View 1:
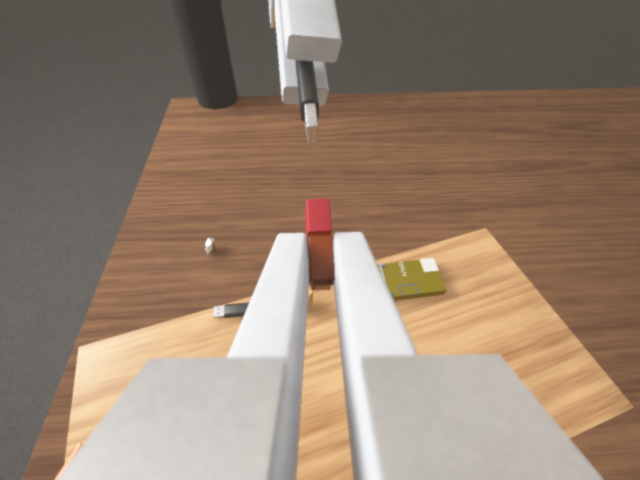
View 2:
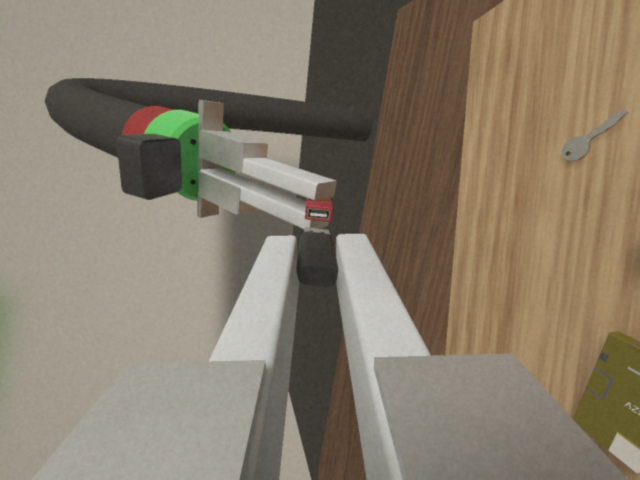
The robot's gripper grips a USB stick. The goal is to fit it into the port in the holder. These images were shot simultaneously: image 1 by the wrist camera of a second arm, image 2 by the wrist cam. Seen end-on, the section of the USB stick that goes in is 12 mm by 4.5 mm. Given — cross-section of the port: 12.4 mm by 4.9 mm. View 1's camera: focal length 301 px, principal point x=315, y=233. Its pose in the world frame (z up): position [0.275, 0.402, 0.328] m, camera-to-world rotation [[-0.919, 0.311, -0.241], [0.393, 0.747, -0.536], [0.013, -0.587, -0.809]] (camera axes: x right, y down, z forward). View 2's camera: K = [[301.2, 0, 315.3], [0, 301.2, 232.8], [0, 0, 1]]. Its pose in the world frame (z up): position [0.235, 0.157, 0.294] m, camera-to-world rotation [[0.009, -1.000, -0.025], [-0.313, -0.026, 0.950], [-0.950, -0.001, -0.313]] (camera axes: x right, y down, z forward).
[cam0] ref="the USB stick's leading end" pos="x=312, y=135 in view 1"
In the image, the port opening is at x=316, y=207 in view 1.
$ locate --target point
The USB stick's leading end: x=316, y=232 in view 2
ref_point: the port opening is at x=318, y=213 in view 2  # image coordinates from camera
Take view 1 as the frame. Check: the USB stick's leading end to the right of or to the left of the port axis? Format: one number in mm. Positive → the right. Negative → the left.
0.3
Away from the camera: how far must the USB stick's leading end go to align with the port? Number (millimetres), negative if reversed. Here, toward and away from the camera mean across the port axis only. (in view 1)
1.0
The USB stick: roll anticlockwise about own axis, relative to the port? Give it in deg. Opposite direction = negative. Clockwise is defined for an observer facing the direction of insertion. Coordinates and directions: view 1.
-2
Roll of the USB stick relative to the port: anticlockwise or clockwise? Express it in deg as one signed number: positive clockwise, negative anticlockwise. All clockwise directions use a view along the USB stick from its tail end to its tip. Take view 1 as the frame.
2
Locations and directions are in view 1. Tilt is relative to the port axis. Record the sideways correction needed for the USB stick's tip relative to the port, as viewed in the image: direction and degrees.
Left, 2°
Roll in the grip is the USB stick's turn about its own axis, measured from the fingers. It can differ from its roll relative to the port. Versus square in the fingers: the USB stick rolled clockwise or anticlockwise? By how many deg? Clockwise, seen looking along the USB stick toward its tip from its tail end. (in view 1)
clockwise, 9°
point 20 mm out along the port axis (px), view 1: x=313, y=163
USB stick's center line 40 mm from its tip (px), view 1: x=304, y=65
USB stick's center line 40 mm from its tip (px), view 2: x=317, y=264
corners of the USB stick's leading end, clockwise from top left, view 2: x=304, y=226, x=328, y=229, x=327, y=238, x=303, y=235
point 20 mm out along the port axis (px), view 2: x=318, y=224
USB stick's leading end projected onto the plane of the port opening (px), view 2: x=316, y=214
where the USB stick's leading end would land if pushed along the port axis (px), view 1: x=317, y=206
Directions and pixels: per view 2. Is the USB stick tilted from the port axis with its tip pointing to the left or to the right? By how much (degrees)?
left, 1°
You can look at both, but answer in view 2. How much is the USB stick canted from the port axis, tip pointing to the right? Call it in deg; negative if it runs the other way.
-1
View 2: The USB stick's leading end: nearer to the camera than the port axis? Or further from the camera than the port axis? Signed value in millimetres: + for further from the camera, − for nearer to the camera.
0.1
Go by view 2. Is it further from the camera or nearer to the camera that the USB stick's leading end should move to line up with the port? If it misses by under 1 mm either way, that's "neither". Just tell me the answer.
neither
